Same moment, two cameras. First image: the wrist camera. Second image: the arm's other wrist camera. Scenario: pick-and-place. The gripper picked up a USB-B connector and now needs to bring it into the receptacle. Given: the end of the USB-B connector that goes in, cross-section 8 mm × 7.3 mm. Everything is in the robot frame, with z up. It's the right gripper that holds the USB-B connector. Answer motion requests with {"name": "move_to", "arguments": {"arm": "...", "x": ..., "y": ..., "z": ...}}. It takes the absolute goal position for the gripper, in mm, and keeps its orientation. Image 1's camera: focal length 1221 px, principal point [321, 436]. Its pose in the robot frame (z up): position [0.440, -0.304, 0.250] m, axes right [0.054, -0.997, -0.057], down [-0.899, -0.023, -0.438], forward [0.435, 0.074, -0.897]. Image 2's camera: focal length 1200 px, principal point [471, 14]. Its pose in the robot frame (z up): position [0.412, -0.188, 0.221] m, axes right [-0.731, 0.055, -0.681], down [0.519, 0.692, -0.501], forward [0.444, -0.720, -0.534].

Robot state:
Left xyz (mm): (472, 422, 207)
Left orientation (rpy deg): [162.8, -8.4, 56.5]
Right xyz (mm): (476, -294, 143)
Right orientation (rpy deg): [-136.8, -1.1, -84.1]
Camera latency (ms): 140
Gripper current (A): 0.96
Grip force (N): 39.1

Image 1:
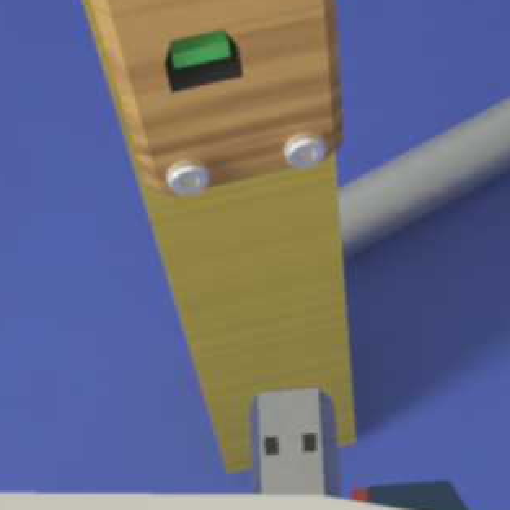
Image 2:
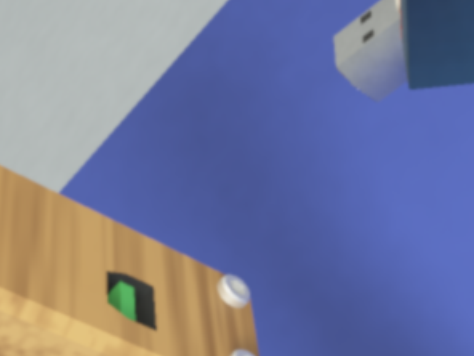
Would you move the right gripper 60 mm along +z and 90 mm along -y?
{"name": "move_to", "arguments": {"arm": "right", "x": 476, "y": -384, "z": 203}}
